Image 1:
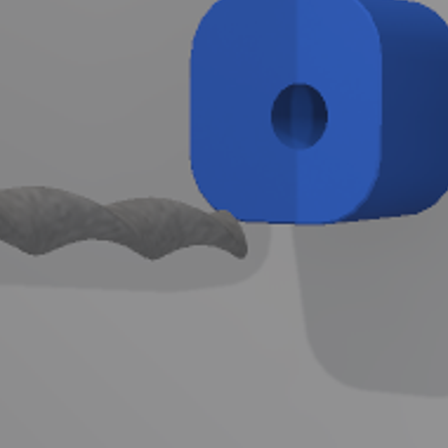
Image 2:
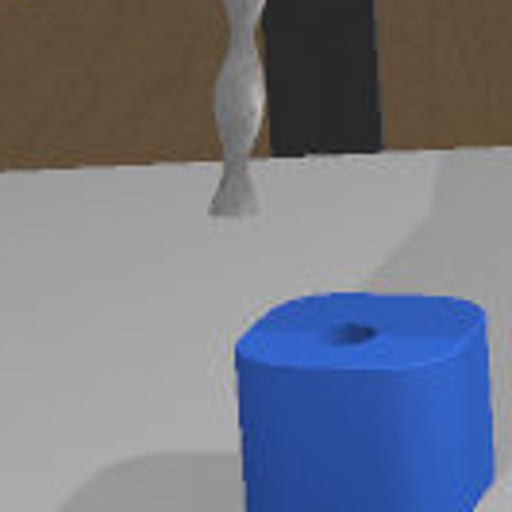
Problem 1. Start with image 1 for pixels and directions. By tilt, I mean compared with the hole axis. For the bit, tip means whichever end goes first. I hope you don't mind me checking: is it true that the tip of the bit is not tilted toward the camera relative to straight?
No
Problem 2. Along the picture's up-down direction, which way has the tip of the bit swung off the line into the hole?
Downward
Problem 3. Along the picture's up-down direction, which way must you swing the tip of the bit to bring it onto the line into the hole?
Upward
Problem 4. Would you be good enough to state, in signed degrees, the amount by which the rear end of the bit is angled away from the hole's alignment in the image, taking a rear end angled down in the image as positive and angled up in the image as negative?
-6°
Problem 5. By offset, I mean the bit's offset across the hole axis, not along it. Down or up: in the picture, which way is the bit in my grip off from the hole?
down
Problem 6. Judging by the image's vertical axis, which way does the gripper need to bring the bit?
Up
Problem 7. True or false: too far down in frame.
True
